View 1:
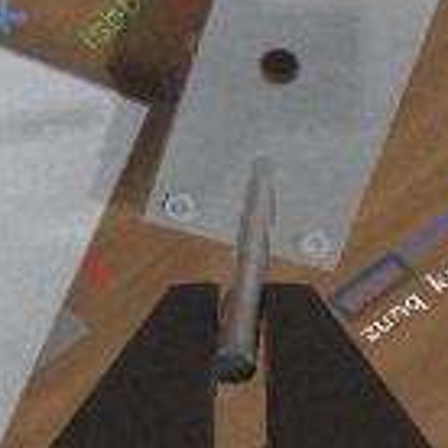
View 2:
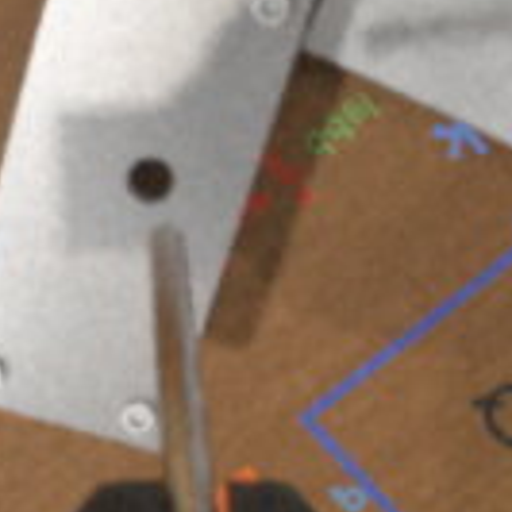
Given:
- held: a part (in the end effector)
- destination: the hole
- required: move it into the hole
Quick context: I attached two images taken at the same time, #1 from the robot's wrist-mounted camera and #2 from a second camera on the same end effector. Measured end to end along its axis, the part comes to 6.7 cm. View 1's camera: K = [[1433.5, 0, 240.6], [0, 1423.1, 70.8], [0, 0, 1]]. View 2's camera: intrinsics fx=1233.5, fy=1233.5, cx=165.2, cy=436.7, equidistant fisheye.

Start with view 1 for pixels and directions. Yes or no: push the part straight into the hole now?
No. Swing the part's tail end 3 degrees right and 10 degrees to the far side, pivoting on its leading end. Move the part 3.0 mm right and 1.8 mm to the near side. Then slide it straight in.
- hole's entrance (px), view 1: (279, 68)
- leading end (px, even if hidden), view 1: (264, 170)
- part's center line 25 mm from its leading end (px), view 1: (255, 227)
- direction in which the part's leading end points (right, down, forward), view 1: [0.06, -0.22, 0.97]
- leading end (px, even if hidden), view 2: (165, 238)
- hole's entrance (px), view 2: (150, 180)
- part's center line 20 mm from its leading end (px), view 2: (174, 327)
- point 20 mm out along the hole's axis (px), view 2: (145, 220)
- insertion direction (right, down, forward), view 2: [0.02, -0.44, 0.90]
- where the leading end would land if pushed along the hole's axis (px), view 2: (170, 167)
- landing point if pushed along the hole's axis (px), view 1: (261, 79)
